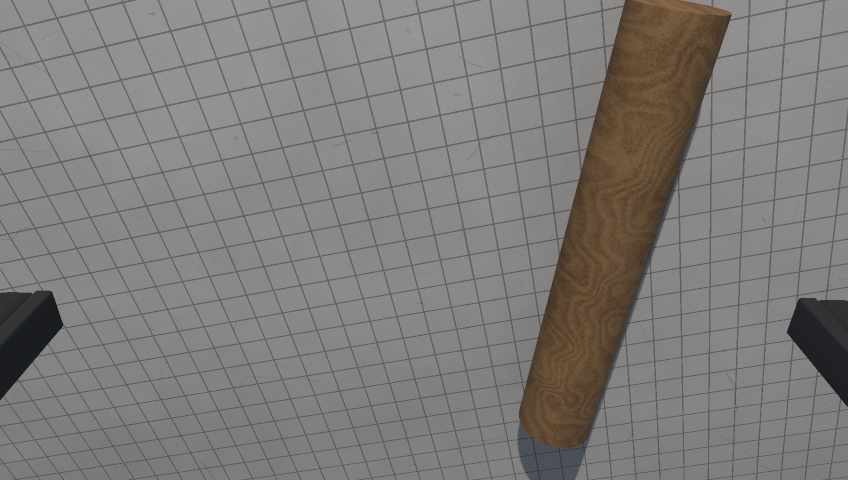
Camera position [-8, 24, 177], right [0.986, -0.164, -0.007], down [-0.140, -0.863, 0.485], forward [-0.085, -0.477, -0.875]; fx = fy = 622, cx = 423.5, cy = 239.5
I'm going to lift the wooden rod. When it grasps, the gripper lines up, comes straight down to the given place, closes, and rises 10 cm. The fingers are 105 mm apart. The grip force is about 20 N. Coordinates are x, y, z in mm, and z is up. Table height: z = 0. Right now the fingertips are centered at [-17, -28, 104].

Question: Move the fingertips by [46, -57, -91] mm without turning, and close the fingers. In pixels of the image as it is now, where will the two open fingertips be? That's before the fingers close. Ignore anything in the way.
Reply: [435, 267] and [775, 271]

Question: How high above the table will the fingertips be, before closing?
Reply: 13 mm

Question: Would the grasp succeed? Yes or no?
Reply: Yes
